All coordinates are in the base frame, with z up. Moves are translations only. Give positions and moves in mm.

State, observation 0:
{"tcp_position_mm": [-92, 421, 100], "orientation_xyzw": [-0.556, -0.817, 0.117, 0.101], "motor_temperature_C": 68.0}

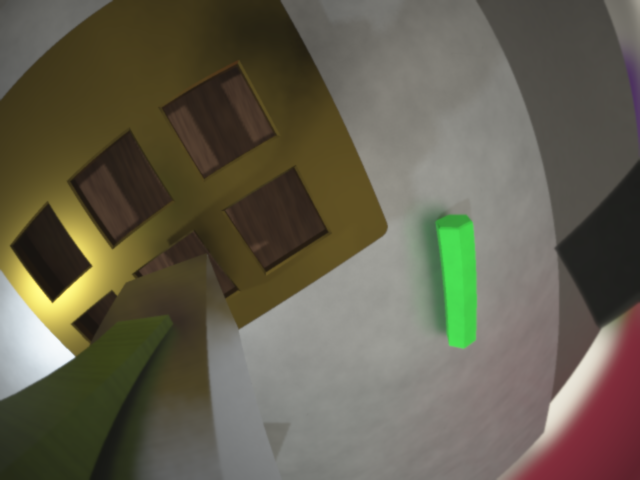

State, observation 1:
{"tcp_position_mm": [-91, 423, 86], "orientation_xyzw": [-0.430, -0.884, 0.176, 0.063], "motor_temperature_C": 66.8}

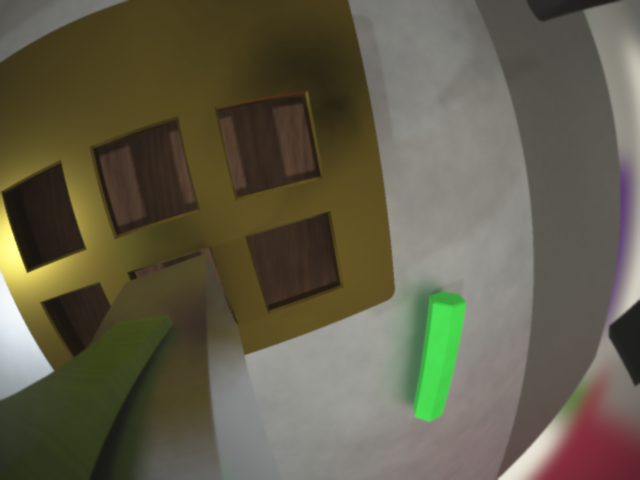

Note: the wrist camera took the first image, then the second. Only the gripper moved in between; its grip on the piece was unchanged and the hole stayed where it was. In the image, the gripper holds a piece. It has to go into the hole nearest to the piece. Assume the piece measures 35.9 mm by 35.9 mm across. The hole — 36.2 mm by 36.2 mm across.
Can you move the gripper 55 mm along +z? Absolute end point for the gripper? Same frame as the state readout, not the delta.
[-91, 423, 141]

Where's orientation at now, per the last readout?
[-0.430, -0.884, 0.176, 0.063]

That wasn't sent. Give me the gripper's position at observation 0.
[-92, 421, 100]
